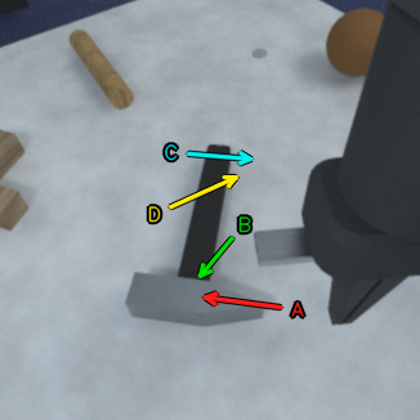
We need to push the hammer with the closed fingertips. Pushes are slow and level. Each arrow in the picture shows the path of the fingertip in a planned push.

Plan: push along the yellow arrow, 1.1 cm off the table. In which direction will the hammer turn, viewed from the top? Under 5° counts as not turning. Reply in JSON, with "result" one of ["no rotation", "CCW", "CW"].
{"result": "CW"}
